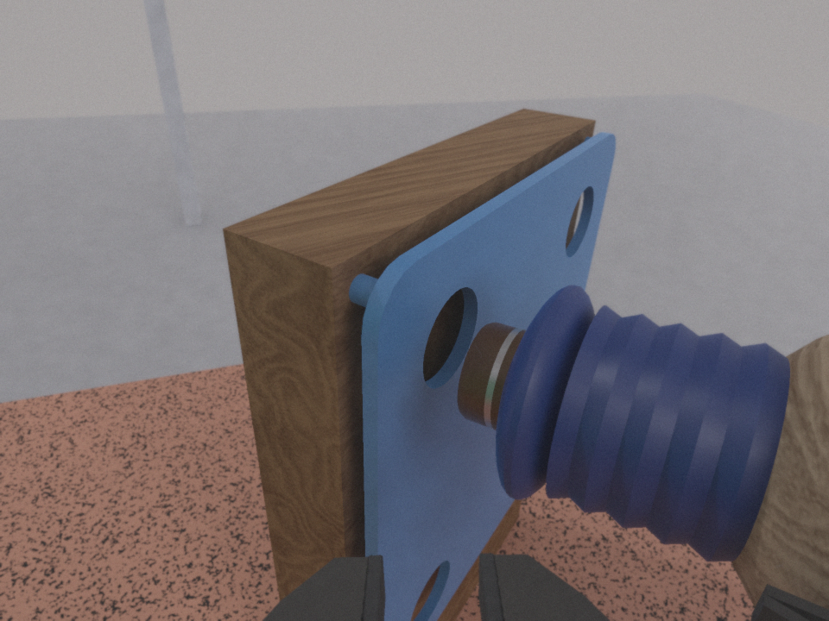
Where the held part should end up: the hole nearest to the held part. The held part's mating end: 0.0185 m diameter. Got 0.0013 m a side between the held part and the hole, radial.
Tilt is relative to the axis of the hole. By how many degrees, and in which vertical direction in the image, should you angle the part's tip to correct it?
4° up

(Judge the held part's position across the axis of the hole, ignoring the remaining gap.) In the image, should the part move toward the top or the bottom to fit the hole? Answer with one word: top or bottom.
top

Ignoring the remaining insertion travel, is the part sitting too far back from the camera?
No.
